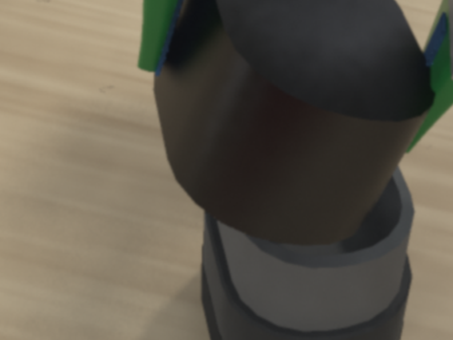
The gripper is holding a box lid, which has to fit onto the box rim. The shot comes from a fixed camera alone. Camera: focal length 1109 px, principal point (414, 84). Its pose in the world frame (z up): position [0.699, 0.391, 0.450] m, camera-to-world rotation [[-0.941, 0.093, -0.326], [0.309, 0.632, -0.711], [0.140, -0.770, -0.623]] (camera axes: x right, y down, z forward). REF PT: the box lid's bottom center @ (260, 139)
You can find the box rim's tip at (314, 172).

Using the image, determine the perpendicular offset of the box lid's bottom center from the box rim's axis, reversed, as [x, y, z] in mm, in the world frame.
[-10.9, -1.3, 0.0]
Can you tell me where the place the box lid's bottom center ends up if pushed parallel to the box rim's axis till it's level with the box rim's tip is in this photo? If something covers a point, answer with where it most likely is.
(257, 184)
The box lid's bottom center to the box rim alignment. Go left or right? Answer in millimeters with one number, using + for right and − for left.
10.0
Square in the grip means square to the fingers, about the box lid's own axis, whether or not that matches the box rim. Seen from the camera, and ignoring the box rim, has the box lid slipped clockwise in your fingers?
No
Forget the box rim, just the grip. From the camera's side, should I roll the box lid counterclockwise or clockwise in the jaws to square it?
clockwise
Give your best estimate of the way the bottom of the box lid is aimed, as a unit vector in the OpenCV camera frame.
[-0.43, 0.76, 0.49]
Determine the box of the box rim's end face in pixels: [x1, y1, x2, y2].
[217, 91, 414, 267]
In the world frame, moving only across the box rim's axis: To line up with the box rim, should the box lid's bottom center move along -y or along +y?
-y
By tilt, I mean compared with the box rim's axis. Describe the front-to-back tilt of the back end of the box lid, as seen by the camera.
Leaning away from the camera
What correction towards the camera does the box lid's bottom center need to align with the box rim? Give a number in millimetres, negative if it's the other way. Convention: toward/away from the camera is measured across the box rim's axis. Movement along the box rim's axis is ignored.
-4.4
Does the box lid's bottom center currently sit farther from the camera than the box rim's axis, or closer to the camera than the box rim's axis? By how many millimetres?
Closer, 4.4 mm
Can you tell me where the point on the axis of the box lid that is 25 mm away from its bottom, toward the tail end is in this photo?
(315, 26)
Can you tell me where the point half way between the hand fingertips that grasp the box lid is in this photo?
(277, 104)
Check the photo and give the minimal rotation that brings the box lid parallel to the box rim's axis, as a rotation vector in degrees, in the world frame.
[0, 18, 0]
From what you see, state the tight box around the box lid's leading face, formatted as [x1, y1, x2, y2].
[153, 49, 368, 246]
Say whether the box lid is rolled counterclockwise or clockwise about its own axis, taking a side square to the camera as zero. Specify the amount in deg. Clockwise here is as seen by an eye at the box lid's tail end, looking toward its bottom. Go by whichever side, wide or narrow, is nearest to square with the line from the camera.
Counterclockwise, 28 degrees
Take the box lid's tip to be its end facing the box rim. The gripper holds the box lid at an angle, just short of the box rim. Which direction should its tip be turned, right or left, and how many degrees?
Right, 17 degrees
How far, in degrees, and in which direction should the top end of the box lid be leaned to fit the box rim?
17° to the left
